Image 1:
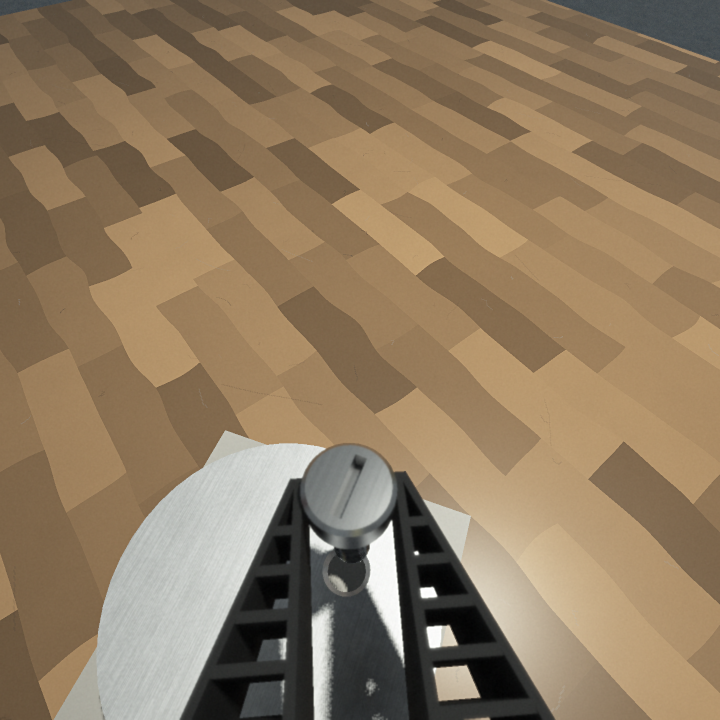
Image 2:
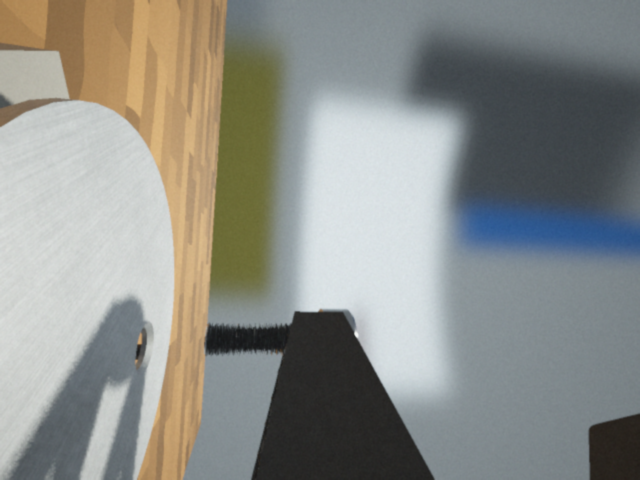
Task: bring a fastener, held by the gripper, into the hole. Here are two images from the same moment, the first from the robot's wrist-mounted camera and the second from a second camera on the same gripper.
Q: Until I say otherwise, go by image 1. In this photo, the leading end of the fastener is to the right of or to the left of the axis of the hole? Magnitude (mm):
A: Right, 1.8 mm
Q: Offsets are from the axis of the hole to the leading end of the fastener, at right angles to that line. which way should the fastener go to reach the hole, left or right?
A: left
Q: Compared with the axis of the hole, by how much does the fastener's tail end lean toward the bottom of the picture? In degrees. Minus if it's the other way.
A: 0
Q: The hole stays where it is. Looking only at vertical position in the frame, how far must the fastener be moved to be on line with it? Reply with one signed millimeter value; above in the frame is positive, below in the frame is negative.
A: -3.1 mm
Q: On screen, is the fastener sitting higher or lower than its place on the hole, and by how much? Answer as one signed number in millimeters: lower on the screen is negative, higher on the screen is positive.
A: +3.1 mm
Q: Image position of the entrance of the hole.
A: (346, 569)
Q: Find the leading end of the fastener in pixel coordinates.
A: (352, 544)
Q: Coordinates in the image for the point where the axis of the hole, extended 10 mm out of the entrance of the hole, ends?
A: (345, 562)
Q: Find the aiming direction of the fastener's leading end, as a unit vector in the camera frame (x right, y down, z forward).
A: [0.00, 0.58, 0.81]
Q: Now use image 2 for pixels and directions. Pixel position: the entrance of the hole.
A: (145, 347)
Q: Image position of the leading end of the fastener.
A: (206, 339)
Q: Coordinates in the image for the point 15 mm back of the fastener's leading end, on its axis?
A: (257, 339)
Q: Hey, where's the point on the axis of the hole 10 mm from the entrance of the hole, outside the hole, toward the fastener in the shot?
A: (183, 347)
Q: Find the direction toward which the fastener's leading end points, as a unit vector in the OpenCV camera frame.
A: [-0.98, -0.05, -0.19]
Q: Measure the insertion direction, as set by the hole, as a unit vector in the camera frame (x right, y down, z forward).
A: [-0.98, -0.05, -0.19]
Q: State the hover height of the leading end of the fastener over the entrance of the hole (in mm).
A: 15.6 mm
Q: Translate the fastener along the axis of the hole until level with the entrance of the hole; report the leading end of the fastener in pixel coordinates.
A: (149, 339)
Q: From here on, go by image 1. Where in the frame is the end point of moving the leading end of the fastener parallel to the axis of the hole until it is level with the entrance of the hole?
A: (352, 558)
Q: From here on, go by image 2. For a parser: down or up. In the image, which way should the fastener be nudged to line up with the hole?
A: down
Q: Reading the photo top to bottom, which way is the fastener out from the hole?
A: Toward the top
